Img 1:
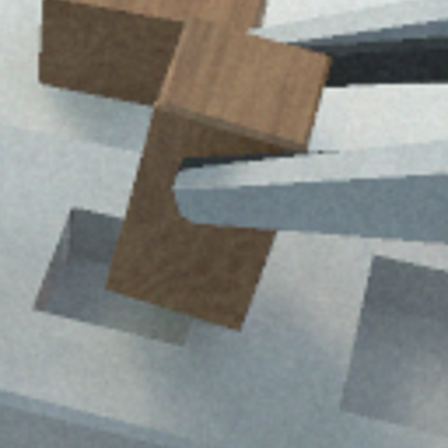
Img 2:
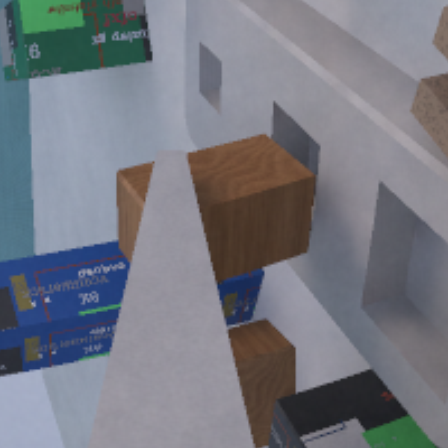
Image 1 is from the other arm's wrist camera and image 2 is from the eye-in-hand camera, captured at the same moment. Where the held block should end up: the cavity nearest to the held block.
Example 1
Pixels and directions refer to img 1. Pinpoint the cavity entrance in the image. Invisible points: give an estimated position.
[125, 274]

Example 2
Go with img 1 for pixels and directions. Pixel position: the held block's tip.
[186, 266]

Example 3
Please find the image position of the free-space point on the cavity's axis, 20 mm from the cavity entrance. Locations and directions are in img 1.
[138, 174]

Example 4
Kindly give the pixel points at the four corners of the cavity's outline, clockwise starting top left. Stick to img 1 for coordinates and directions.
[72, 206], [216, 239], [184, 346], [31, 309]

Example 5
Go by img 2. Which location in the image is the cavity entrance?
[292, 165]

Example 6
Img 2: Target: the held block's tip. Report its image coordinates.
[289, 191]

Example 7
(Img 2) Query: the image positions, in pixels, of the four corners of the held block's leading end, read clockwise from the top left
[269, 137], [316, 175], [308, 246], [265, 205]

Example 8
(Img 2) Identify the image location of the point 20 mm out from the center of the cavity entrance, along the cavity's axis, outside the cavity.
[210, 182]

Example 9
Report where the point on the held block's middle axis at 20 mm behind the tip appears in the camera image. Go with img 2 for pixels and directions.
[207, 215]

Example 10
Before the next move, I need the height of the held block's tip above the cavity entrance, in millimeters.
5

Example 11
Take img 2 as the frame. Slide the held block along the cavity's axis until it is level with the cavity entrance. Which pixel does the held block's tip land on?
[310, 186]

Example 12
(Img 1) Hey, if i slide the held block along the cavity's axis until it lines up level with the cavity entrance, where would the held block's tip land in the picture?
[182, 290]

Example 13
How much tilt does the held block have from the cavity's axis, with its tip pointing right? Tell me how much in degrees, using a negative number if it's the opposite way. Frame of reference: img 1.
-6

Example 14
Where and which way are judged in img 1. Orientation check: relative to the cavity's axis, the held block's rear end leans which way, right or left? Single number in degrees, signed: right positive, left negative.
6

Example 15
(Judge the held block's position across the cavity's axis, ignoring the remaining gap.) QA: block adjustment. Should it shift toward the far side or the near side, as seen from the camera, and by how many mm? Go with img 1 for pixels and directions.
Far side, 2 mm

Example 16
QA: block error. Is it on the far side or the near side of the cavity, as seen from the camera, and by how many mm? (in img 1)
Near side, 2 mm

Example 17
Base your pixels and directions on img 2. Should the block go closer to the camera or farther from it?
Farther

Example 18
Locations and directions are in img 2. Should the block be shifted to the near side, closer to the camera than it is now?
No
